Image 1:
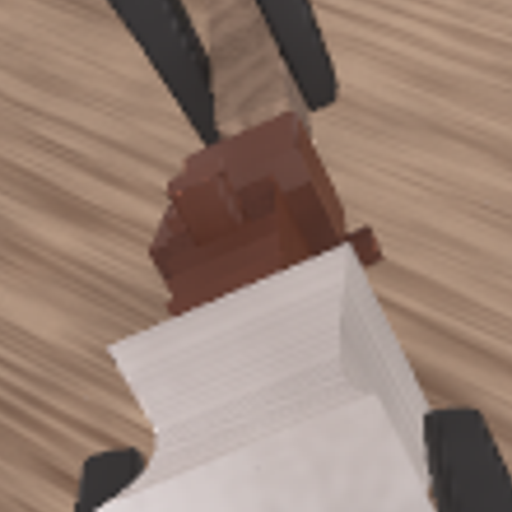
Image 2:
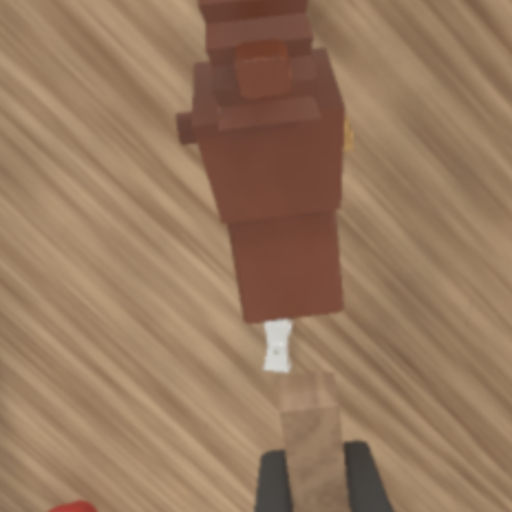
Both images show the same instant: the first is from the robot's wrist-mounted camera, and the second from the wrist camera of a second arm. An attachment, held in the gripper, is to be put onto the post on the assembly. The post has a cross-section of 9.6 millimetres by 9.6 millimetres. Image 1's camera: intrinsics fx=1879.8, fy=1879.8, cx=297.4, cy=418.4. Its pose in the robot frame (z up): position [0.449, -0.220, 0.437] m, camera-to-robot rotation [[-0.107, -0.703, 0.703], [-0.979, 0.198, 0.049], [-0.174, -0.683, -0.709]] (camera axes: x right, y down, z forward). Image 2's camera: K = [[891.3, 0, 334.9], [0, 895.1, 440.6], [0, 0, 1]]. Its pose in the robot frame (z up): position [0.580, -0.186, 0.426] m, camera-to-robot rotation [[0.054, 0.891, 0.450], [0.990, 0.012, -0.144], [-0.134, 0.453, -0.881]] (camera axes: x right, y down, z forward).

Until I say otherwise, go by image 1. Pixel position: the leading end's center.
(264, 185)

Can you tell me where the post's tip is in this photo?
(267, 151)

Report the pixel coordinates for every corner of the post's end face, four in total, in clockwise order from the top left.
(237, 141), (279, 123), (297, 160), (256, 178)

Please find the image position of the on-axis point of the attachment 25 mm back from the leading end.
(273, 284)

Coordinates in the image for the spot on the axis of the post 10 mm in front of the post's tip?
(272, 188)

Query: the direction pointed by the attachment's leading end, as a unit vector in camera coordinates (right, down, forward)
[-0.05, -0.51, 0.86]

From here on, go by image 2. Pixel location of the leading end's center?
(290, 292)

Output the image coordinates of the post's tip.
(306, 382)

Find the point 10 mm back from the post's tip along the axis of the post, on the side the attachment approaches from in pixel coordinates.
(300, 328)

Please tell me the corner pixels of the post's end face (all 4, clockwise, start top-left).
(288, 374), (322, 370), (324, 389), (290, 393)

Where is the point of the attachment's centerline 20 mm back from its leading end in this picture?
(273, 160)

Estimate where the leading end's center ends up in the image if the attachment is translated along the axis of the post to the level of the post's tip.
(304, 400)

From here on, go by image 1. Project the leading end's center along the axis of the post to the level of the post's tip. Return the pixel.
(255, 113)

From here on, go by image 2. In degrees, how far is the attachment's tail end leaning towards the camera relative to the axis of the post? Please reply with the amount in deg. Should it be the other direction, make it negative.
3.4

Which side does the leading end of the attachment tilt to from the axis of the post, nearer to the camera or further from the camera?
Further

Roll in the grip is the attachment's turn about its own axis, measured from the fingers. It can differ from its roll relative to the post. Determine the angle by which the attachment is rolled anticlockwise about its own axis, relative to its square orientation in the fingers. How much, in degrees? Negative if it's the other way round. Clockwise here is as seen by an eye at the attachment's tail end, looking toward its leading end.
18.5

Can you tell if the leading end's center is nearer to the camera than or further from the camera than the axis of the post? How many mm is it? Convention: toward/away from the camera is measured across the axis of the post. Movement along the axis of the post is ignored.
5.2 mm nearer

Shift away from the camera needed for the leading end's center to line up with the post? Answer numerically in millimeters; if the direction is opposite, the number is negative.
5.2

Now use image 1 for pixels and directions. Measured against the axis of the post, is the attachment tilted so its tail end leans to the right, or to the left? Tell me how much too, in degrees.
0.7 degrees left
